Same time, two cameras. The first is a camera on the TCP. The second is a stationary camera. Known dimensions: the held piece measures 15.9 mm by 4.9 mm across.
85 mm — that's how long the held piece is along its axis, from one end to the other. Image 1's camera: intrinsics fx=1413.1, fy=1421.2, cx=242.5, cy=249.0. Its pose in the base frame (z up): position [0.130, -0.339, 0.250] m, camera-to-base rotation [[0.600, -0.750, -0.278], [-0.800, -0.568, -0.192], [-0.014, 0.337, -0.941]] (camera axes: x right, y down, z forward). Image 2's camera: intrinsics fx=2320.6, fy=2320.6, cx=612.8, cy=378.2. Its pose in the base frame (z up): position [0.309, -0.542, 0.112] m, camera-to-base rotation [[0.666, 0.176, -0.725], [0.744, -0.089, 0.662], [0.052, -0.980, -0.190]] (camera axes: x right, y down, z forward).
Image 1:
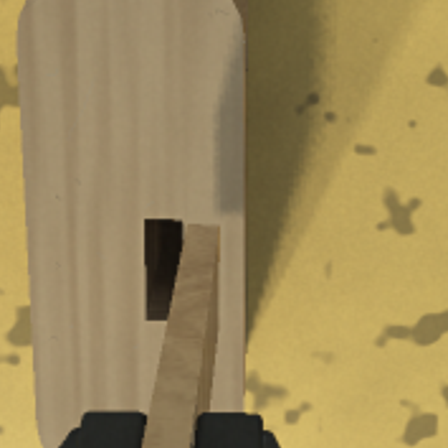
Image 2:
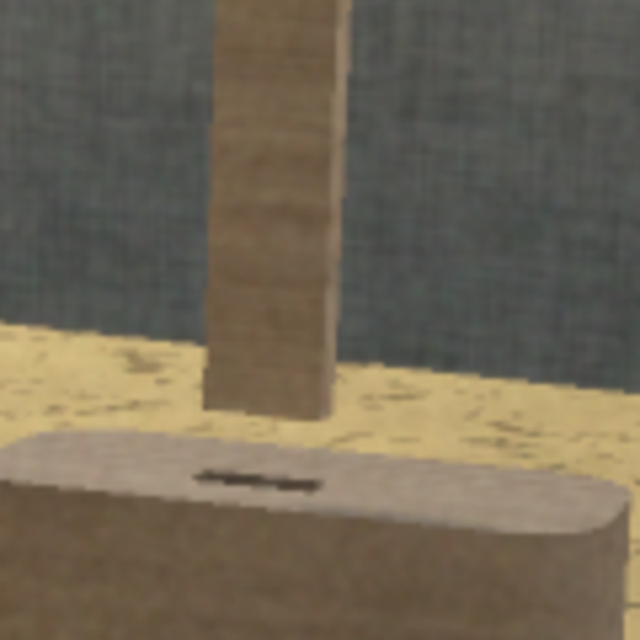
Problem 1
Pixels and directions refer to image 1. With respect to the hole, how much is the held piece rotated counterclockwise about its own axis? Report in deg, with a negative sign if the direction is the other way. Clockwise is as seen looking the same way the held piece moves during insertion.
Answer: -0.5

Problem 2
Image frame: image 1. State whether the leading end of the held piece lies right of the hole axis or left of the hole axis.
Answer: Right

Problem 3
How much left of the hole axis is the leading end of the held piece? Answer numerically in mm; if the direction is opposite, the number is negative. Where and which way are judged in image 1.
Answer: -6.2

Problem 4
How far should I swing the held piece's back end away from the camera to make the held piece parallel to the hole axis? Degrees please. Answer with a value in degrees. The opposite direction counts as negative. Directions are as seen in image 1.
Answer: 0.4

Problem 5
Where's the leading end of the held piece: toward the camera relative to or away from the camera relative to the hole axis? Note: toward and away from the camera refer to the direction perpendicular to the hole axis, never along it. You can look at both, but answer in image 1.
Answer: Toward

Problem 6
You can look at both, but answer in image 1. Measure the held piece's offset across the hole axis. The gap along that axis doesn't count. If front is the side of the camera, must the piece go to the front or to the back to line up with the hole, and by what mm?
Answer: To the back, 4.6 mm.
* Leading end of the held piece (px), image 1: (203, 274)
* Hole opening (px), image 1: (164, 270)
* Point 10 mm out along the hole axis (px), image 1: (159, 293)
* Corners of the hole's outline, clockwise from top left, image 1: (143, 219), (182, 219), (184, 320), (146, 320)
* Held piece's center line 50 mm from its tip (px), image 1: (181, 419)
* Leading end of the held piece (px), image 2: (268, 413)
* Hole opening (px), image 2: (258, 481)
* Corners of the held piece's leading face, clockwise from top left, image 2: (202, 410), (216, 403), (333, 416), (320, 423)
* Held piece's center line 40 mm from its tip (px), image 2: (279, 101)
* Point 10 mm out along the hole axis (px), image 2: (259, 407)
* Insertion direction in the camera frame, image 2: [-0.05, 0.98, 0.19]
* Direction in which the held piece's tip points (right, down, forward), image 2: [-0.06, 0.98, 0.18]
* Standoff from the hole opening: 10.9 mm
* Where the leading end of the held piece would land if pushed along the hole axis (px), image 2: (266, 495)
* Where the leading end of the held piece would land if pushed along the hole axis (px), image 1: (206, 249)
